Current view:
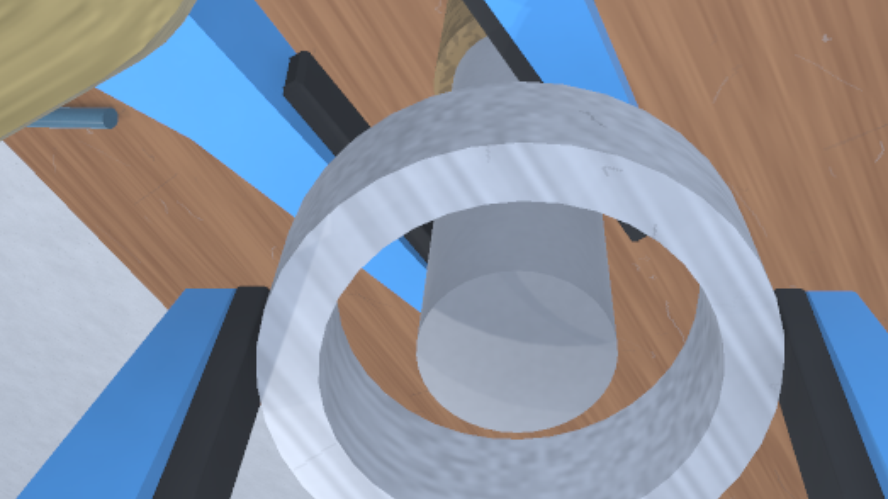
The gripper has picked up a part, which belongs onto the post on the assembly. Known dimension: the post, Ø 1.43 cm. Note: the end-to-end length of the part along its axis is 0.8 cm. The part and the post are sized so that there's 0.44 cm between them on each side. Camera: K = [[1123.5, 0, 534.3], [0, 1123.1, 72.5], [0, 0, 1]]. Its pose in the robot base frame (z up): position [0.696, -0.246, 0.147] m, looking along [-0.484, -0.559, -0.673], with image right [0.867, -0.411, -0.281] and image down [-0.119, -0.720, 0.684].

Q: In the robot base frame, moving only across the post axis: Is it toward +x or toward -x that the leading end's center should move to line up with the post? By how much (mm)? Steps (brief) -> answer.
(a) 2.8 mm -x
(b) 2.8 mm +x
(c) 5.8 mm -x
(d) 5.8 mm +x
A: Move to the right ≈ -0.1 mm, along [0.86, -0.43, -0.28]
Move away from the viewer ≈ 8.5 mm, along [-0.32, -0.88, 0.34]
x: -0.1 × 0.86 + 8.5 × -0.32 = -2.8 mm
Answer: a
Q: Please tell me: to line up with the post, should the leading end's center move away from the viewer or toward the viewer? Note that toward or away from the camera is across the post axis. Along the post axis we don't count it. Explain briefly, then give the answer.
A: Leading end at (519, 295), post at (517, 354)
Gap along the axis ≈ 4.7 mm
Pushed straight on, it lands at (519, 254)
Its miss has a component of 100.7 px toward the viewer
Scale that way ≈ 11.83 px/mm
Offset = 100.7 / 11.83 = 8.5 mm
Answer: Away
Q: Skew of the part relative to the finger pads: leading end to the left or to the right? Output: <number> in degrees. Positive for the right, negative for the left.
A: -2
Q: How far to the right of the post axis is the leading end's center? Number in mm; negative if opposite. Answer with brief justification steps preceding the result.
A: Leading end at (519, 295), post at (517, 354)
Gap along the axis ≈ 4.7 mm
Pushed straight on, it lands at (519, 254)
Its miss has a component of 1.3 px to the right
Scale that way ≈ 14.42 px/mm
Offset = 1.3 / 14.42 = 0.1 mm
Answer: +0.1
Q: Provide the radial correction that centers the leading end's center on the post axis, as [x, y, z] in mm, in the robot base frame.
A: [-2.8, -7.5, 2.9]
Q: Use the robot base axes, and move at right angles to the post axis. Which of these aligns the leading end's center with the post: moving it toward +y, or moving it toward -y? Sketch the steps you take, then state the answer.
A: Move to the right ≈ -0.1 mm, along [0.86, -0.43, -0.28]
Move away from the viewer ≈ 8.5 mm, along [-0.32, -0.88, 0.34]
y: -0.1 × -0.43 + 8.5 × -0.88 = -7.4 mm
Answer: -y
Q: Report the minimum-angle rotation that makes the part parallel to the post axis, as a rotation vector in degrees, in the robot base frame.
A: [1, -2, 0]
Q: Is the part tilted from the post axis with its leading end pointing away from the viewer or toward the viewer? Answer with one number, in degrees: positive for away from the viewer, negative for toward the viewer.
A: +2
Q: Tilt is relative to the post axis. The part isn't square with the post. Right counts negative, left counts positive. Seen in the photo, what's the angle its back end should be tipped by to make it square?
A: 2°
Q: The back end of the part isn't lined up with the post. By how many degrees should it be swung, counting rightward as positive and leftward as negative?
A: -2°
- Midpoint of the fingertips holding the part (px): (521, 318)
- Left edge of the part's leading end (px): (282, 297)
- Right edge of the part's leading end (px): (752, 293)
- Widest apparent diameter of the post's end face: 201 px
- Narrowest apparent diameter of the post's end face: 160 px
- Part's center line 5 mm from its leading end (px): (521, 343)
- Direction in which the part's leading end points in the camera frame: [-0.04, -0.39, 0.92]
